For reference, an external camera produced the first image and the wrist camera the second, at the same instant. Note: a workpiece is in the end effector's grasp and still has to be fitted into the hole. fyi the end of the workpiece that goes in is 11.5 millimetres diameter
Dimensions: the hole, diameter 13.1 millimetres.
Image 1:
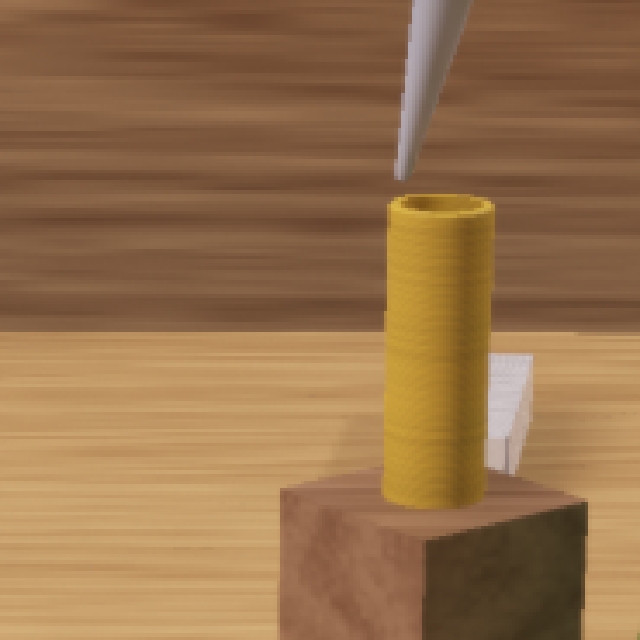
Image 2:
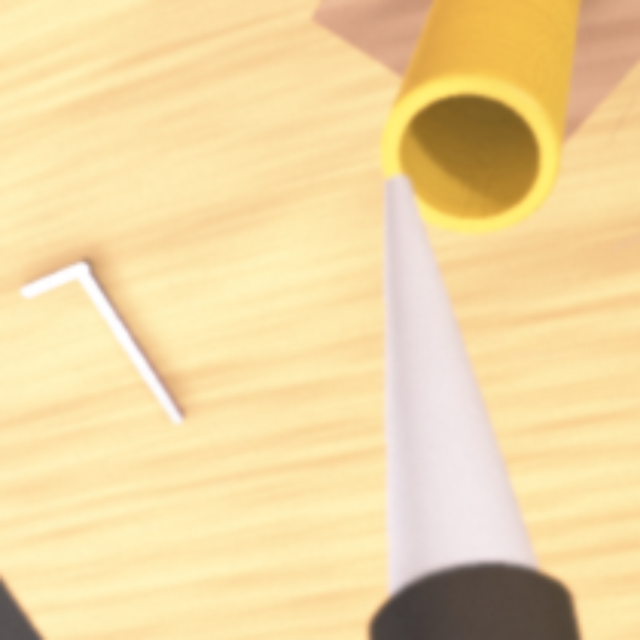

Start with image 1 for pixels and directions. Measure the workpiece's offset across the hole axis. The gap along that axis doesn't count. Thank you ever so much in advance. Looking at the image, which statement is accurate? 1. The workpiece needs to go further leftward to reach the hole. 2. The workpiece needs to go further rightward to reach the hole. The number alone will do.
2

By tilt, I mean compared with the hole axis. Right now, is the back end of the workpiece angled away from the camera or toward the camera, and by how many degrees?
Toward the camera, 19 degrees

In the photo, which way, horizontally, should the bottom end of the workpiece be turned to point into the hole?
Right

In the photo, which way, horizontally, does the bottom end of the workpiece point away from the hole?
Left
